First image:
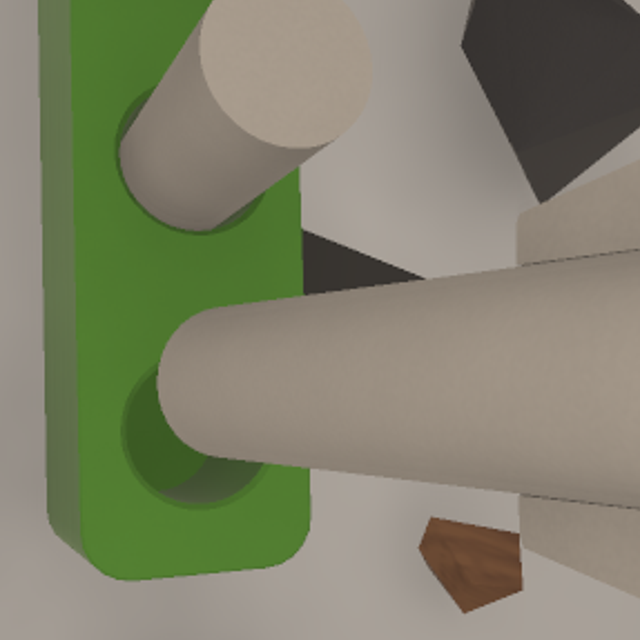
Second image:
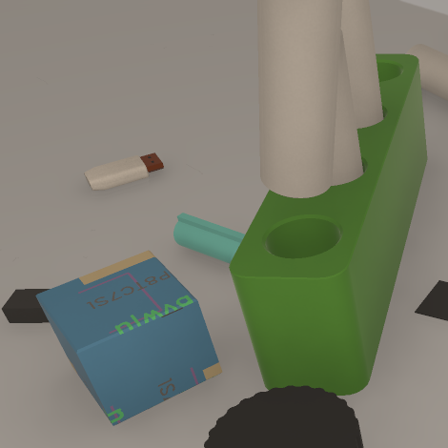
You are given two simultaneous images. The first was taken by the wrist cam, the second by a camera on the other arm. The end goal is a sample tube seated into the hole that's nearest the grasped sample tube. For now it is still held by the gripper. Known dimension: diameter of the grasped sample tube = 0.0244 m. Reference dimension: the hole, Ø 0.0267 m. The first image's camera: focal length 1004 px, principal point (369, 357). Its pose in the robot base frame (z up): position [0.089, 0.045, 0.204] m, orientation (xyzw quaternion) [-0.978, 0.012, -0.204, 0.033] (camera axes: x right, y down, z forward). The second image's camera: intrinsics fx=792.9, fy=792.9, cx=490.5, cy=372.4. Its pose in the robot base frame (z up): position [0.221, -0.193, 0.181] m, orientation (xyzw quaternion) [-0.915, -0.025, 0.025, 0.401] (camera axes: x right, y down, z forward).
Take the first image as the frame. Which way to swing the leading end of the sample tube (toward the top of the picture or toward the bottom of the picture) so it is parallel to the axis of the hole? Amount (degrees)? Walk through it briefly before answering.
Leading end at (224, 382)
50 mm back along its center line: (418, 380)
If it were straight, that would be at (338, 362)
The difference has a component of 15.5 px toward the bottom of the picture
At about 8.3 px/mm, that's 15.5 / 8.3 = 1.9 mm
Its tail end leans asin(1.9 / 50) = 2° that way, so its leading end points toward the top of the picture
=> Down, 2 degrees

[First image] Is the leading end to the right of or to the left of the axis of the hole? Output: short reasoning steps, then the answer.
Leading end at (224, 382), hole at (202, 429)
Gap along the axis ≈ 18.0 mm
Pushed straight in, it lands at (197, 386)
Its miss has a component of 5.2 px to the left
Scale that way ≈ 5.5 px/mm
Offset = 5.2 / 5.5 = 0.9 mm
=> Left

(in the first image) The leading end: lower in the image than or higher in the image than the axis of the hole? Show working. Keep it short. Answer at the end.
Leading end at (224, 382), hole at (202, 429)
Gap along the axis ≈ 18.0 mm
Pushed straight in, it lands at (197, 386)
Its miss has a component of 42.6 px toward the top of the picture
Scale that way ≈ 5.57 px/mm
Offset = 42.6 / 5.57 = 7.6 mm
=> Higher

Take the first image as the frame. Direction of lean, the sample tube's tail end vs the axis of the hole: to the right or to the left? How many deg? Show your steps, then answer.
Leading end at (224, 382)
50 mm back along its center line: (418, 380)
If it were straight, that would be at (338, 362)
The difference has a component of 84.4 px to the right
At about 7.62 px/mm, that's 84.4 / 7.62 = 11.1 mm
Its tail end leans asin(11.1 / 50) = 13° that way, so its leading end points to the left
=> Right, 13 degrees
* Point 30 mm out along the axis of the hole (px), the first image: (251, 428)
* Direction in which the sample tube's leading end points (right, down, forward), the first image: [-0.59, 0.02, 0.81]
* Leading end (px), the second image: (296, 179)
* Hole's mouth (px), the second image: (302, 235)
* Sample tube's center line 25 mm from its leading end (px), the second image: (297, 115)
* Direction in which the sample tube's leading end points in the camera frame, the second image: [-0.19, 0.68, 0.71]
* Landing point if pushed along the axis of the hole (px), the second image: (305, 224)

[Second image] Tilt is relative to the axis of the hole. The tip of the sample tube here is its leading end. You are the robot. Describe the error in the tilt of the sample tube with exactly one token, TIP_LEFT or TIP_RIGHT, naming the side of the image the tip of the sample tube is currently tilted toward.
TIP_LEFT
